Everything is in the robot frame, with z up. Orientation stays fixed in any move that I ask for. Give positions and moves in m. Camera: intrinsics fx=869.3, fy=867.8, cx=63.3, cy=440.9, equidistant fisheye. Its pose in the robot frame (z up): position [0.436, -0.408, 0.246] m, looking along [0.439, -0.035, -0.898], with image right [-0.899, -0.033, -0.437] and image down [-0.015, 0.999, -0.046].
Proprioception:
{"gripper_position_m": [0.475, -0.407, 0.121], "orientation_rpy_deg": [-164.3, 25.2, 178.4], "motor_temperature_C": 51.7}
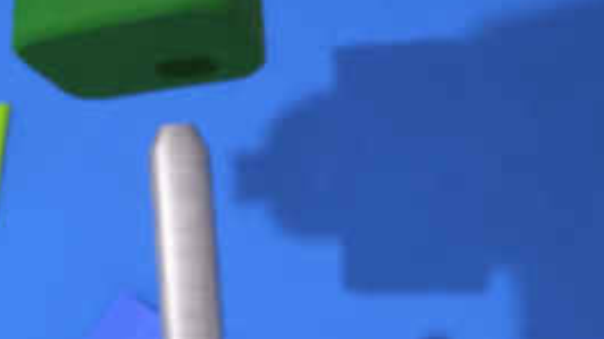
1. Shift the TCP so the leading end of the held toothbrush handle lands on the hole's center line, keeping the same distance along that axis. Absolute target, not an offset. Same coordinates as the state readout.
[0.475, -0.407, 0.116]
